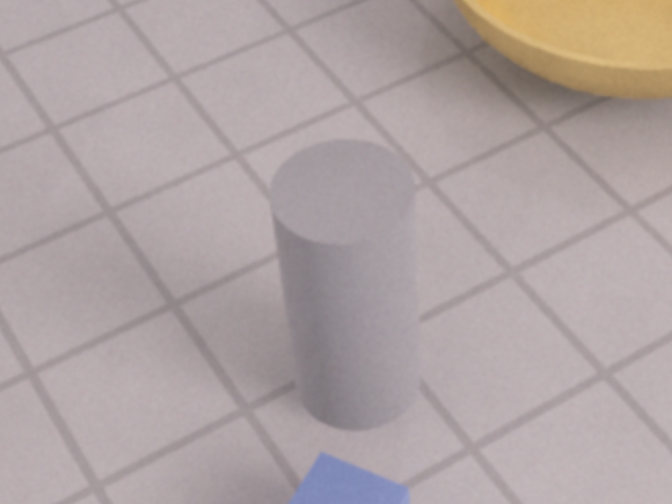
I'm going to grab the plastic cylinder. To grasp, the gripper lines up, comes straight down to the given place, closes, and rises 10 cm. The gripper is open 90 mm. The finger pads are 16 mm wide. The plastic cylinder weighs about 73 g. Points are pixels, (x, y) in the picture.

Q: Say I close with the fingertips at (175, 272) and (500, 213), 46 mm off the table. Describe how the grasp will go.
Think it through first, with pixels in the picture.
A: Way in: clear.
The fingers overlap it by 34 mm from their tips.
Width at the pads: 34 mm
Once gripped, the pads press on it about 15° from head-on.
Weight: about 73 g
Center of mass: (350, 291), 13 mm horizontally from the middle of where it's gripped
The pads can hold that.
Answer: It's held firmly, and lifts cleanly.
